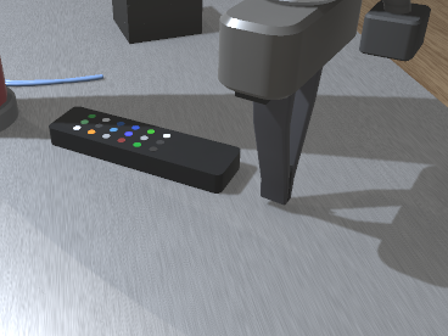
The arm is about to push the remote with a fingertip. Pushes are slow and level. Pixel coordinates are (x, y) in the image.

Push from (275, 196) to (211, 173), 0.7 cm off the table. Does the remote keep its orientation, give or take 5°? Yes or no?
Yes
